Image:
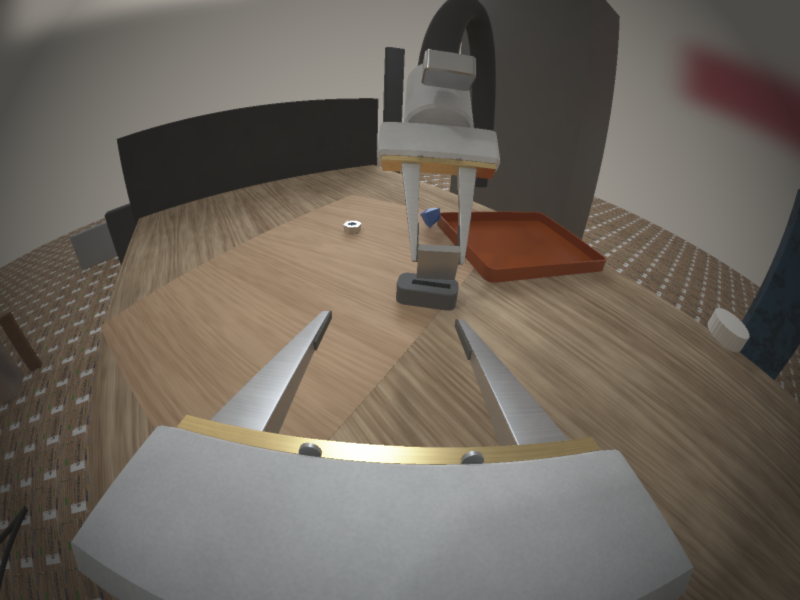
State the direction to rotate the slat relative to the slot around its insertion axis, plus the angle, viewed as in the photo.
clockwise, 8°
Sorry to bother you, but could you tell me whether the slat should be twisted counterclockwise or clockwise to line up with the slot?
Clockwise
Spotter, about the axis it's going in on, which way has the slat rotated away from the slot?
Counterclockwise
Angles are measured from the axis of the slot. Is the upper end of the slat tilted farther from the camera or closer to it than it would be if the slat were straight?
closer
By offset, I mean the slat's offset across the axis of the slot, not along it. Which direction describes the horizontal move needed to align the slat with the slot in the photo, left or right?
Left
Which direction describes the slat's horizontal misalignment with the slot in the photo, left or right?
Right
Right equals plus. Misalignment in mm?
3 mm
